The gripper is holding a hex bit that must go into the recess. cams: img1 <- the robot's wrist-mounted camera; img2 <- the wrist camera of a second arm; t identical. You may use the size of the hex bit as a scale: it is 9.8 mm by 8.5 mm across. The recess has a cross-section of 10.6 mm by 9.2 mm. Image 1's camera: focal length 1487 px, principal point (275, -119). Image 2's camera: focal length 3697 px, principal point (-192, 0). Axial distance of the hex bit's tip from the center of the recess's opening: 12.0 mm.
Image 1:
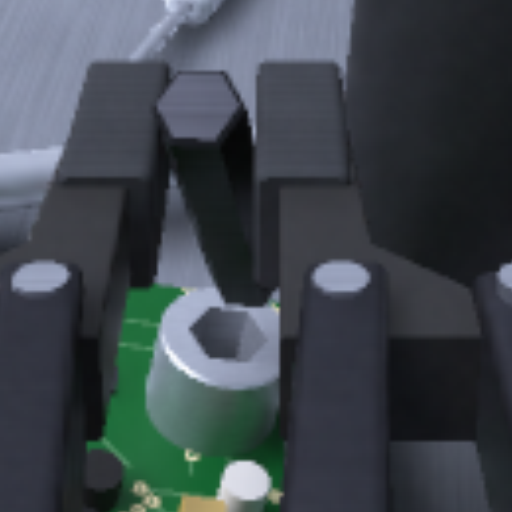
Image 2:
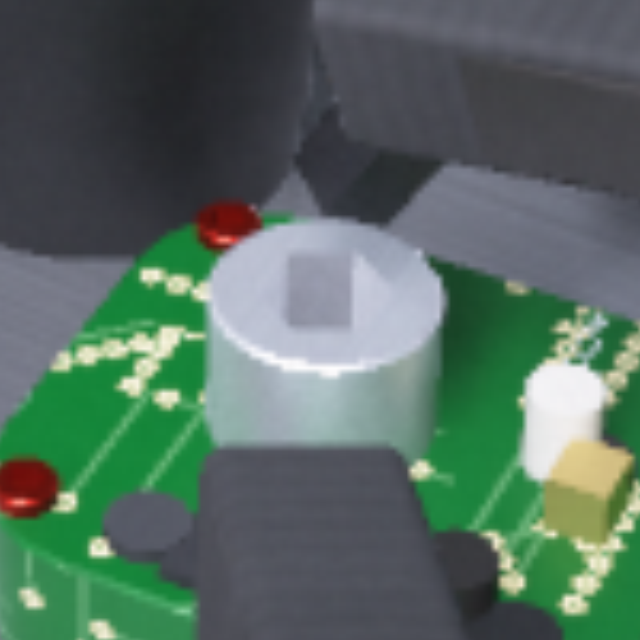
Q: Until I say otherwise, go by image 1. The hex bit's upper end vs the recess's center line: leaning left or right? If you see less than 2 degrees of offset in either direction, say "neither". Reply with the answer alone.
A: Left
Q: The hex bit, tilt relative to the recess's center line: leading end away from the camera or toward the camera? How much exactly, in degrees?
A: 31 degrees away
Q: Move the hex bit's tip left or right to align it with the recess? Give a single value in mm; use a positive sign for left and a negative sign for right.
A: 0.5
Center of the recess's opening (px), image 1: (228, 334)
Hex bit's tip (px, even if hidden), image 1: (247, 274)
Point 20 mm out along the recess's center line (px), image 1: (258, 217)
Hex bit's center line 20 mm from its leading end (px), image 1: (229, 214)
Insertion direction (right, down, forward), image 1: [-0.20, 0.87, 0.45]
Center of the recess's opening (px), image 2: (325, 290)
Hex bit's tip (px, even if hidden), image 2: (352, 172)
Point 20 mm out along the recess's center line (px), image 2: (331, 82)
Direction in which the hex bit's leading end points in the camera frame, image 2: [-0.21, 0.42, 0.88]
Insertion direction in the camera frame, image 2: [0.06, 0.81, 0.58]
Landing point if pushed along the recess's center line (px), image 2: (347, 295)
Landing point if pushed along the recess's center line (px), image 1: (229, 344)
